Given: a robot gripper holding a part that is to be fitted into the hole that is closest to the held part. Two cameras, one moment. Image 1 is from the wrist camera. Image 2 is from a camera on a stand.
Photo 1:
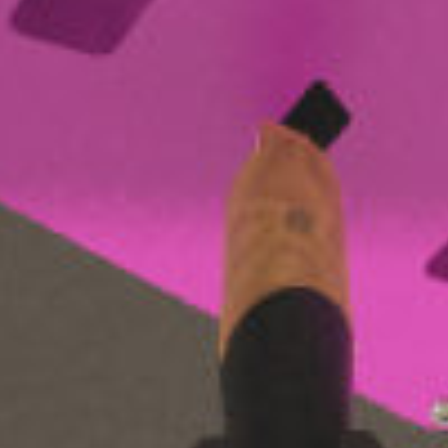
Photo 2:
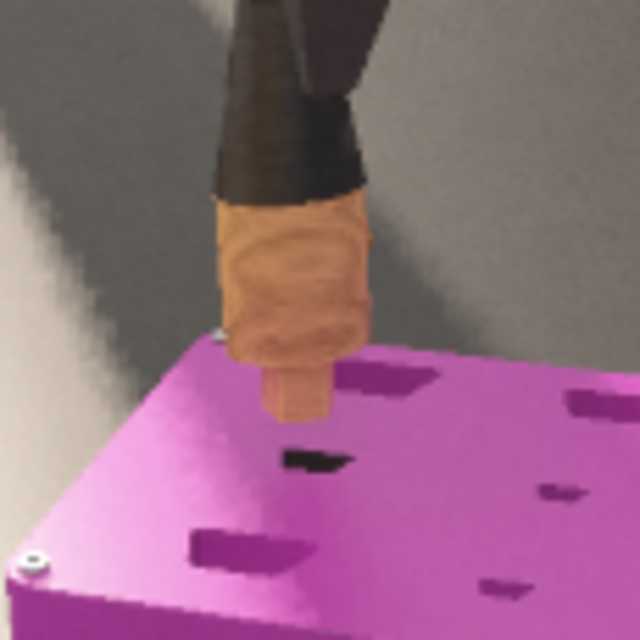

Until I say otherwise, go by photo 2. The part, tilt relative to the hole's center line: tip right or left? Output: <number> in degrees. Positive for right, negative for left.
+1.1
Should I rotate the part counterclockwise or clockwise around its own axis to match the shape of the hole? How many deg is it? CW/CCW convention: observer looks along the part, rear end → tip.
clockwise, 27.8°
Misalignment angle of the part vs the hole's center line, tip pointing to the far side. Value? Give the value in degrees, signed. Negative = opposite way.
+3.1
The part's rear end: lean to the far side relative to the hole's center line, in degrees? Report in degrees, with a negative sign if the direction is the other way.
-3.1
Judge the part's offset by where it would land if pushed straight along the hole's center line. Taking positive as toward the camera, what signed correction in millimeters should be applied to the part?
+3.6 mm
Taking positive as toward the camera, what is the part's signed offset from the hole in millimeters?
-3.6 mm
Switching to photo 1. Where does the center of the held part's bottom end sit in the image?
[281, 158]
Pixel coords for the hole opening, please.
[312, 126]
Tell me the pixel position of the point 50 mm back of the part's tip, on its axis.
[288, 433]
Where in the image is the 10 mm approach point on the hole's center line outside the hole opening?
[311, 166]
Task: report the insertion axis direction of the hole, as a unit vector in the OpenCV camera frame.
[-0.06, -0.61, 0.79]
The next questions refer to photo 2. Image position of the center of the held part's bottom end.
[301, 412]
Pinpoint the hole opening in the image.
[312, 461]
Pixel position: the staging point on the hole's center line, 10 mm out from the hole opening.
[311, 407]
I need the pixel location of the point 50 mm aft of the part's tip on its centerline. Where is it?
[287, 133]
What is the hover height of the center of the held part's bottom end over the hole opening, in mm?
7.4 mm
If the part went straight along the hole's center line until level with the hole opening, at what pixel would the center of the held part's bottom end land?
[302, 452]
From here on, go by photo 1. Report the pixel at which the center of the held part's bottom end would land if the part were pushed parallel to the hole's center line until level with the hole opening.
[283, 129]
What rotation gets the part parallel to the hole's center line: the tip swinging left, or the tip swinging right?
right
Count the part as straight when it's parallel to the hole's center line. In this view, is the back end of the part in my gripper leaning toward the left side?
No
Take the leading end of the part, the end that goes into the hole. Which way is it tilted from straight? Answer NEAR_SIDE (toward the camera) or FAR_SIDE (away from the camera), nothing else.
NEAR_SIDE
